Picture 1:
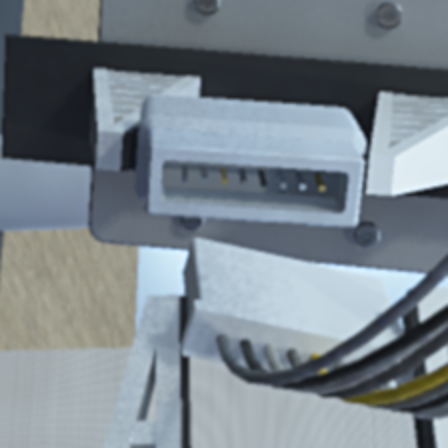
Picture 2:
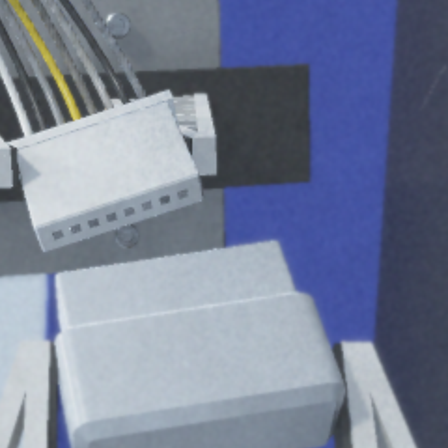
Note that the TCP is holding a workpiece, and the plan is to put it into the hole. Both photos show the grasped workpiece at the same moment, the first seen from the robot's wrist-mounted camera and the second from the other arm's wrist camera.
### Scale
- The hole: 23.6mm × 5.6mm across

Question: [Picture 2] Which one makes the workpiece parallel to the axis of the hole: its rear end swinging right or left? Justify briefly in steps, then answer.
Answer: Leading end at (120, 214)
10 mm back along its center line: (104, 168)
If it were straight, that would be at (107, 162)
The difference has a component of 4.4 px left
At about 7.22 px/mm, that's 4.4 / 7.22 = 0.6 mm
Its rear end leans asin(0.6 / 10) = 3° that way, so its leading end points right
Answer: Right
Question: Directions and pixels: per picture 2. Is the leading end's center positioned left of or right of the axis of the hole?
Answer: Left
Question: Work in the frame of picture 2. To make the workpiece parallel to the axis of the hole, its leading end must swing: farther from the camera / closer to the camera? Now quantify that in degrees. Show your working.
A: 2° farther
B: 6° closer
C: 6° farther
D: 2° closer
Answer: Leading end at (120, 214)
10 mm back along its center line: (104, 168)
If it were straight, that would be at (107, 162)
The difference has a component of 4.9 px farther from the camera
At about 5.13 px/mm, that's 4.9 / 5.13 = 1.0 mm
Its rear end leans asin(1.0 / 10) = 6° that way, so its leading end points closer to the camera
Answer: C
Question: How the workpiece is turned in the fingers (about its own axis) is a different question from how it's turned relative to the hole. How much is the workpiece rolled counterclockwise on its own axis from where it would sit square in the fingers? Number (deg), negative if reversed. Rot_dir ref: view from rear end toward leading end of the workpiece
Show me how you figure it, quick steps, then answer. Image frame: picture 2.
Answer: Across its leading end, its midline runs from (38, 241) to (202, 187)
Square in the fingers, that would run from (35, 222) to (203, 206)
So it's rolled about 16° clockwise
Answer: -16
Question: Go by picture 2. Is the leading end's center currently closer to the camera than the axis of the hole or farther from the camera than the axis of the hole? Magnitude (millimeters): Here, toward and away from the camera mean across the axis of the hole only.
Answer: 5.1 mm farther
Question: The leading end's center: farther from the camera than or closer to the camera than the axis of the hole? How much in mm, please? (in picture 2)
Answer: 5.1 mm farther
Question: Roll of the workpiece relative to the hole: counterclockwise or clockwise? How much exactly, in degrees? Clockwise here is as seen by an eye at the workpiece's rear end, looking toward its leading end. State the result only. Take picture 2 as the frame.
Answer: 11° clockwise
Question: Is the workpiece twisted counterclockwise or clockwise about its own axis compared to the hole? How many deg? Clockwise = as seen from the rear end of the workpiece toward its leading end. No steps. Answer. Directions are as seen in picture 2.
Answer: 11° clockwise
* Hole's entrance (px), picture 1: (254, 187)
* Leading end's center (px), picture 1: (282, 276)
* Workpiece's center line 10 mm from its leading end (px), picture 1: (293, 316)
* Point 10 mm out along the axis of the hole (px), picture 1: (260, 210)
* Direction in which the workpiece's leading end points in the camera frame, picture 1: [-0.08, -0.45, 0.89]
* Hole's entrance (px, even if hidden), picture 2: (167, 279)
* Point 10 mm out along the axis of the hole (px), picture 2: (150, 219)
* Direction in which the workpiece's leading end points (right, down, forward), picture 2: [0.22, 0.72, -0.66]
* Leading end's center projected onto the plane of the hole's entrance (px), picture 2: (145, 311)
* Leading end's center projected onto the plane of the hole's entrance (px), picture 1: (271, 231)
